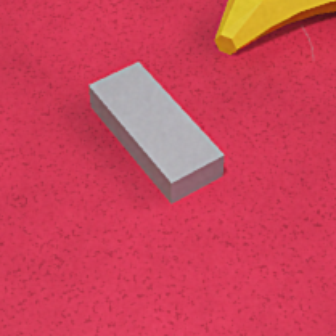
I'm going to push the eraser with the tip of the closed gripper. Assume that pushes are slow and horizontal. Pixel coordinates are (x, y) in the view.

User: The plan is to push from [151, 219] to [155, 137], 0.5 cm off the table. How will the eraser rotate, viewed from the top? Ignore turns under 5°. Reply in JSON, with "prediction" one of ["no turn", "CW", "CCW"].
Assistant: {"prediction": "CCW"}
